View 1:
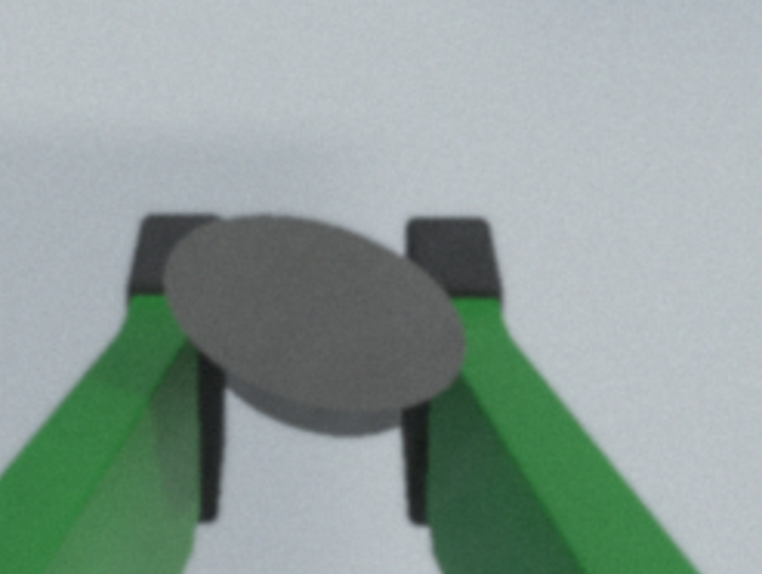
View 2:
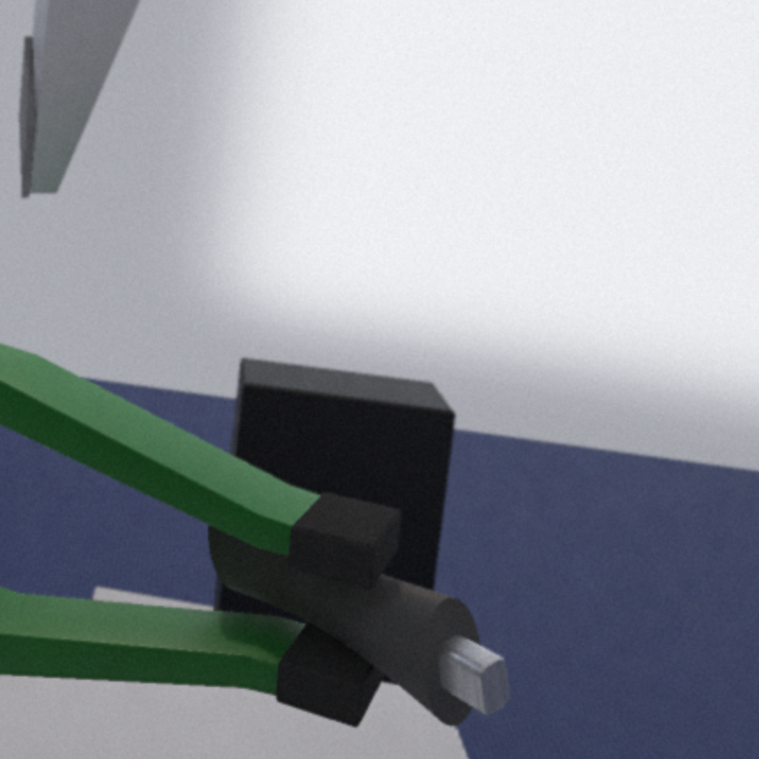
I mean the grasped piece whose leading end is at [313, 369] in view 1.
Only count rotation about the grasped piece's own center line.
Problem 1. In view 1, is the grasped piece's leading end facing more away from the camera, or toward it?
away
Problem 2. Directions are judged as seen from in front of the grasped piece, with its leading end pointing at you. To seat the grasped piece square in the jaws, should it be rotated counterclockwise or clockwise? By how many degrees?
clockwise, 17°
